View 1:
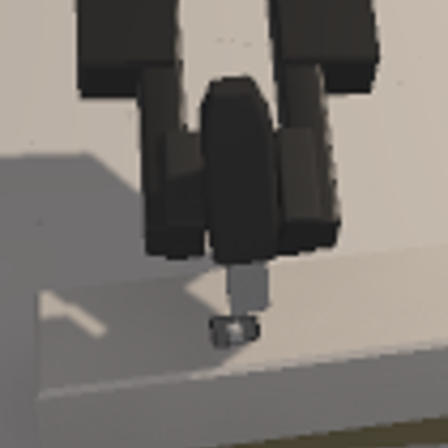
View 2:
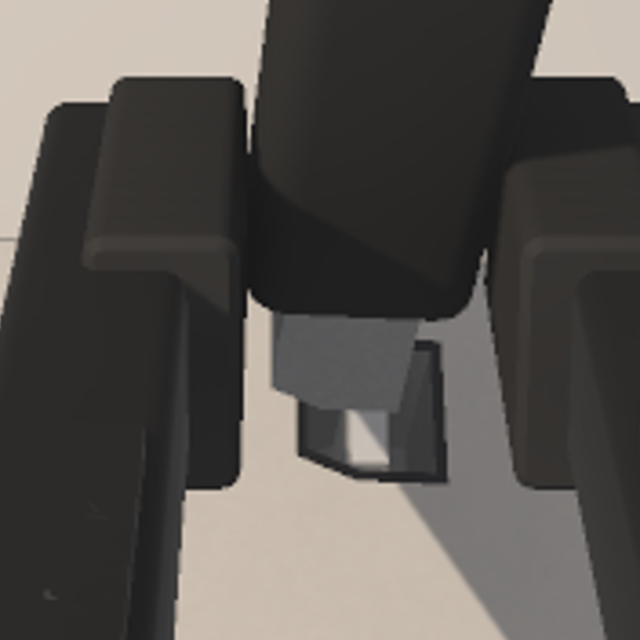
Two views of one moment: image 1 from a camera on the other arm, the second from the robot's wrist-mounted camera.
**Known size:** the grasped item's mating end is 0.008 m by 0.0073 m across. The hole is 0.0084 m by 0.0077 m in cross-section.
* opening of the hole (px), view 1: (235, 330)
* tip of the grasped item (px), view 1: (248, 302)
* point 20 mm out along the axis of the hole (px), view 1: (228, 239)
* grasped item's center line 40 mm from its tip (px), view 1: (234, 112)
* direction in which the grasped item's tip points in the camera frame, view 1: [0.03, 0.88, 0.47]
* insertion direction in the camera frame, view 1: [0.03, 0.88, 0.47]
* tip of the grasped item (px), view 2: (333, 351)
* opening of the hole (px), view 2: (370, 408)
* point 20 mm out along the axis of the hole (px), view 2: (413, 220)
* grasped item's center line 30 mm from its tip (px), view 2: (397, 30)
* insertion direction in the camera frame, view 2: [-0.09, 0.65, 0.75]
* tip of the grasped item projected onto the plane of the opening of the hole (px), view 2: (322, 403)
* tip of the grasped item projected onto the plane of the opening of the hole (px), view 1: (250, 328)

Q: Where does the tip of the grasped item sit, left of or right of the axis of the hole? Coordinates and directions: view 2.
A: left

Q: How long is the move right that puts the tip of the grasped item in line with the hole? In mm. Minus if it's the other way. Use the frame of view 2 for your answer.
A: 3
